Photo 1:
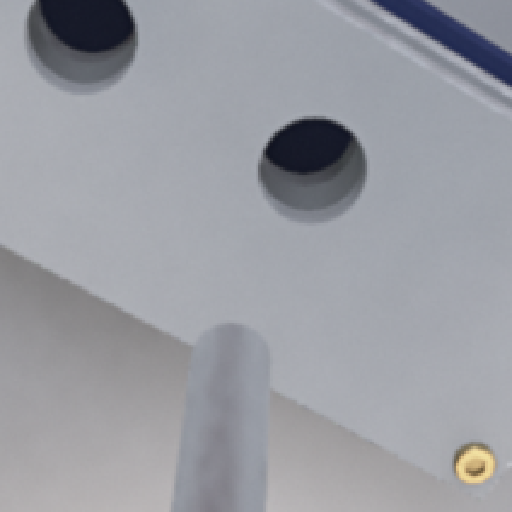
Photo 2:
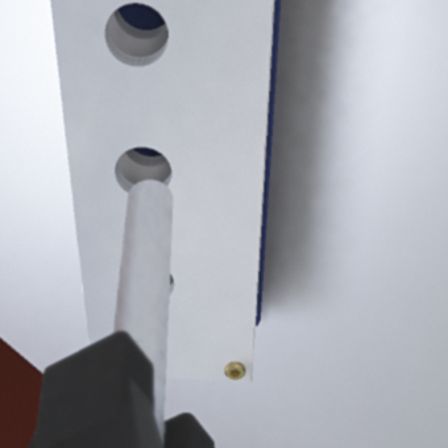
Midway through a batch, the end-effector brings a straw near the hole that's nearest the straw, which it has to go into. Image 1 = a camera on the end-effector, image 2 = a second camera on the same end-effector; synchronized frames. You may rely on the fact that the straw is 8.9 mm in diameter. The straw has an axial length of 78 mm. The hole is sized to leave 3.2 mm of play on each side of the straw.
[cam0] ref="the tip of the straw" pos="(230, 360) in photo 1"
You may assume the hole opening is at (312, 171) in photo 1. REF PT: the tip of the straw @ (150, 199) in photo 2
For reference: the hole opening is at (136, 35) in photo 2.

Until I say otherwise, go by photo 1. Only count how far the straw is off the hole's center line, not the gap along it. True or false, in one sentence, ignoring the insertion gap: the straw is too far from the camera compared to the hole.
True, it is too far from the camera.
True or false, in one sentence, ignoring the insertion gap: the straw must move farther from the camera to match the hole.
False, it must not move farther from the camera.
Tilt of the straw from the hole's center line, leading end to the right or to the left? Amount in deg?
3.0° right
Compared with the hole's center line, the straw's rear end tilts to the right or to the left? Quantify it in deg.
3.0° left
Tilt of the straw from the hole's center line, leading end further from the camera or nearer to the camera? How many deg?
1.5° nearer
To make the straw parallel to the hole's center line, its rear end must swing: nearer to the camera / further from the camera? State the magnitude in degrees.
1.5° nearer
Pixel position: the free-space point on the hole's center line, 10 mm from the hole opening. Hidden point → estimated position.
(316, 195)
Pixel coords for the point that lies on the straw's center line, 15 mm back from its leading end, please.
(225, 425)
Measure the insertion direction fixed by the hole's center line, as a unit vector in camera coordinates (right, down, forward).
[0.01, -0.53, 0.85]
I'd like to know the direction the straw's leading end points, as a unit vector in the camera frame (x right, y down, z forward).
[0.06, -0.56, 0.83]
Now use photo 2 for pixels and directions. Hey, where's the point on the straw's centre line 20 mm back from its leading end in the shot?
(145, 262)
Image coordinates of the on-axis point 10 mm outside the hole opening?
(132, 53)
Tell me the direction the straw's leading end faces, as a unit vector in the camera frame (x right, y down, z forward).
[0.06, -0.70, 0.71]
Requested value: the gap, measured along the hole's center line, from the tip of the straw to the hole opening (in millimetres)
57
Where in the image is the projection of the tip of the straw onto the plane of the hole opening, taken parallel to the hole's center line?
(172, 72)
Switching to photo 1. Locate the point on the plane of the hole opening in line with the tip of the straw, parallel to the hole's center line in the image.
(226, 190)
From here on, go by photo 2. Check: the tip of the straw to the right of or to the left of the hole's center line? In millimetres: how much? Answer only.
10 mm right
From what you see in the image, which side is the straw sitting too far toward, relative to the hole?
The right
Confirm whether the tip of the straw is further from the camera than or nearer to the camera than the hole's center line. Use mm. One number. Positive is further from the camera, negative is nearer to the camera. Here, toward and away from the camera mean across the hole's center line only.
7
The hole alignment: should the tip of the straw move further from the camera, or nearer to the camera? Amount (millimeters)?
7 mm nearer
